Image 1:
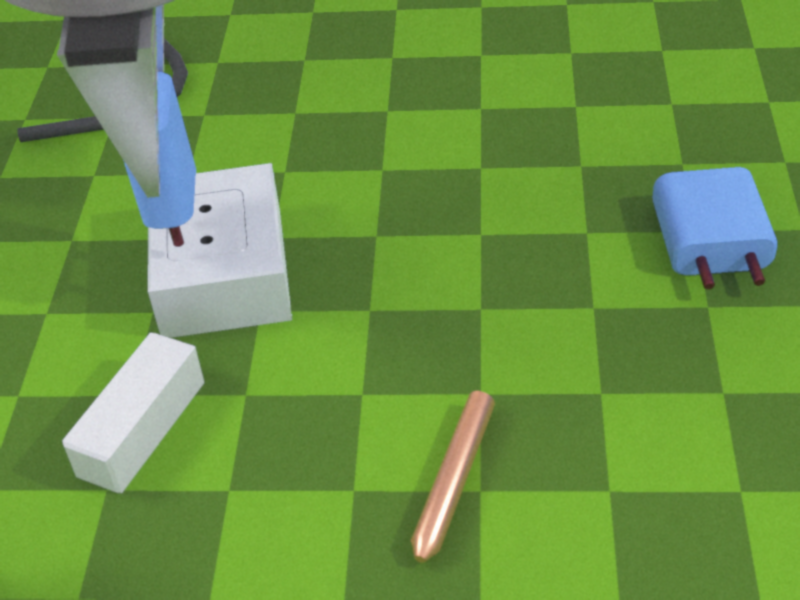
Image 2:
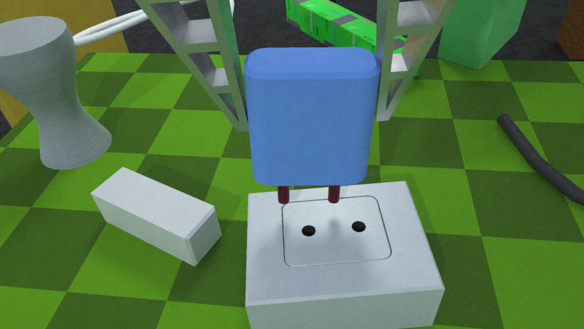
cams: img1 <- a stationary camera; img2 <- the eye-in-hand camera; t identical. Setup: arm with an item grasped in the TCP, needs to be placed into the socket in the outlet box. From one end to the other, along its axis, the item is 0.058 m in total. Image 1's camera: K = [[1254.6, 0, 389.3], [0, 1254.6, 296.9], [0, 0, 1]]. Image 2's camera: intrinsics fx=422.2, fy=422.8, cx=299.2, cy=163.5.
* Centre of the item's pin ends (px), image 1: (180, 228)
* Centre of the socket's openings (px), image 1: (205, 224)
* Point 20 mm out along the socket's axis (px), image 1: (197, 184)
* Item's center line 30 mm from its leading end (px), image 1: (161, 165)
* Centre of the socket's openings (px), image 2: (333, 228)
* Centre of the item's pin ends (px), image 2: (308, 200)
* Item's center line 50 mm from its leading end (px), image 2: (311, 84)
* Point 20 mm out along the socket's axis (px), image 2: (334, 192)
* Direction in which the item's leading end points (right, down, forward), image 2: [0.00, 0.77, 0.64]
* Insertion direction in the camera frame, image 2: [0.04, 0.74, 0.68]
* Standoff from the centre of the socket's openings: 7 mm
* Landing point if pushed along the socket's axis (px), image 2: (309, 212)
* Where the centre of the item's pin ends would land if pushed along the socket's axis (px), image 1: (183, 241)
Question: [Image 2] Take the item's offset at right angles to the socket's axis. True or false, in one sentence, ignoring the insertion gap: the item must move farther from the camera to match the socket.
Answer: False, it must not move farther from the camera.
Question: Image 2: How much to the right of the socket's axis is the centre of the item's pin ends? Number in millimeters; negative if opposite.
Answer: -9
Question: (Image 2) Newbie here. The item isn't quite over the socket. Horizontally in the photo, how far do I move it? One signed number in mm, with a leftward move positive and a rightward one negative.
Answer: -9 mm
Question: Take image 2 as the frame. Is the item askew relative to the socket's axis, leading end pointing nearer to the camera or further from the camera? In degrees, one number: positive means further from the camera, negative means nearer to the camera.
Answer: -2.6
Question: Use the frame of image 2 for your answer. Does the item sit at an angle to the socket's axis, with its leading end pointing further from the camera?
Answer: No
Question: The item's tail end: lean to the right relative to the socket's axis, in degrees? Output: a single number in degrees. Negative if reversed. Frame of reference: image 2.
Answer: +2.5
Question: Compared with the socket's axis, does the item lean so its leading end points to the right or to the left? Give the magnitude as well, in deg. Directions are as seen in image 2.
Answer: Left, 2.5 degrees
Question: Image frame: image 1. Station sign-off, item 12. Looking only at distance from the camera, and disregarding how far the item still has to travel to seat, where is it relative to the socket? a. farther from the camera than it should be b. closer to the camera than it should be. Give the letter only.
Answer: b
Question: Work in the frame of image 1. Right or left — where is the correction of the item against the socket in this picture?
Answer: Right
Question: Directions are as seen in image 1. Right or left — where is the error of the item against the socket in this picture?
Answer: Left
